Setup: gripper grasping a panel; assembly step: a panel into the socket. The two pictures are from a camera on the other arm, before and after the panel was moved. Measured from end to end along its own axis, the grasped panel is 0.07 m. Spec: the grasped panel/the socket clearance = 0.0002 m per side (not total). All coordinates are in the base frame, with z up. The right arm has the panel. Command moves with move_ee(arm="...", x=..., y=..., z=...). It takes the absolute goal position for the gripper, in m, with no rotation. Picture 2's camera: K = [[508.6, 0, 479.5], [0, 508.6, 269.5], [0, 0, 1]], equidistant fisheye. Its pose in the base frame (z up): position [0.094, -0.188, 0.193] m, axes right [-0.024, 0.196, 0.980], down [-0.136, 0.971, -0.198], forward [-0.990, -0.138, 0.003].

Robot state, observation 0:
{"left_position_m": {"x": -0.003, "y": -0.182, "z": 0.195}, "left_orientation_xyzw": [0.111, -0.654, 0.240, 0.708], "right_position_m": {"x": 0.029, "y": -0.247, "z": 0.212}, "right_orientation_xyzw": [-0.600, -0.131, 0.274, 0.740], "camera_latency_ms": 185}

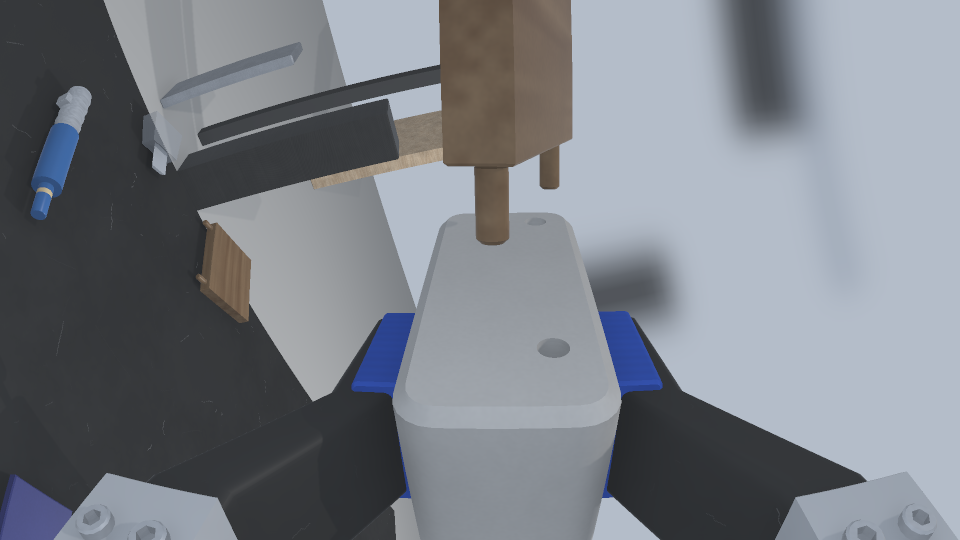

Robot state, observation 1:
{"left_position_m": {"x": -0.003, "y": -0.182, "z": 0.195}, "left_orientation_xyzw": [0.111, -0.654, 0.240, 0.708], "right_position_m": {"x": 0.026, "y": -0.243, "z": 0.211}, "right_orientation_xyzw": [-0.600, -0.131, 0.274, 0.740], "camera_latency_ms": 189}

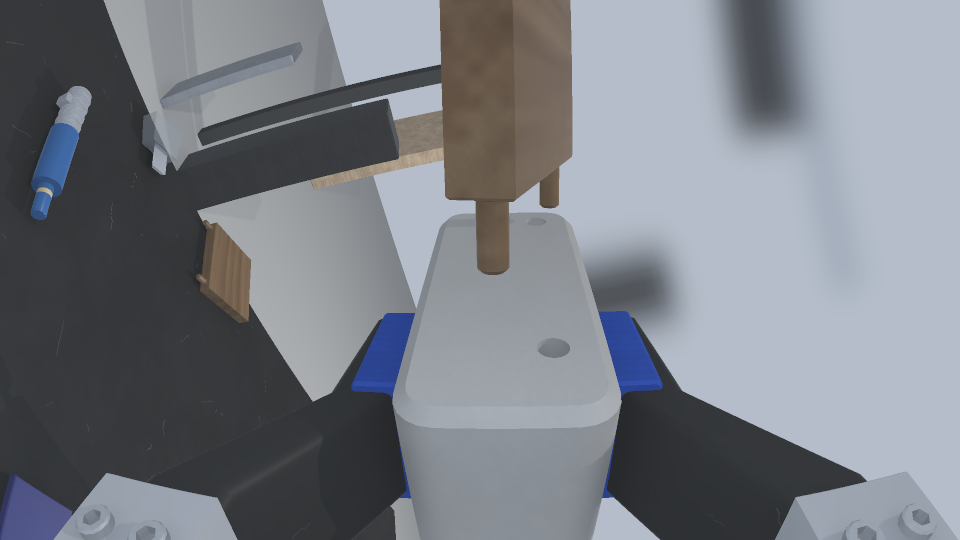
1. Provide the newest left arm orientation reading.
[0.111, -0.654, 0.240, 0.708]
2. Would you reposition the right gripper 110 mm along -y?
move_ee(arm="right", x=0.026, y=-0.353, z=0.211)
